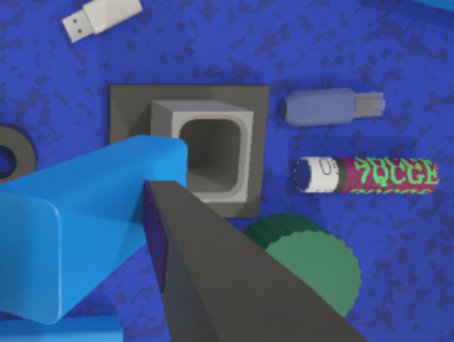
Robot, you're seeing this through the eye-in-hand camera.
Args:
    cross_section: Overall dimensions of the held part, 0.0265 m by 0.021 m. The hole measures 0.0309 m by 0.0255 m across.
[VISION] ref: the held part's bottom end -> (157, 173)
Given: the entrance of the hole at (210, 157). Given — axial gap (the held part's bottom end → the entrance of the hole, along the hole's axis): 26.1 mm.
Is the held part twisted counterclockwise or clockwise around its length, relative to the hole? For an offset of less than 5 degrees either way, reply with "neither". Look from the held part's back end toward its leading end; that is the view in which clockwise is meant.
neither

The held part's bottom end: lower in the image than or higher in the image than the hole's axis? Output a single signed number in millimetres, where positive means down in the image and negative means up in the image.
0

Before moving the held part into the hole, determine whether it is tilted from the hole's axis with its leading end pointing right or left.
right

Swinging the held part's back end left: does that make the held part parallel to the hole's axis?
no

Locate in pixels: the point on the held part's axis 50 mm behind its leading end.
(93, 211)

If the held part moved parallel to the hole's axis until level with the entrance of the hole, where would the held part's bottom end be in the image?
(146, 158)
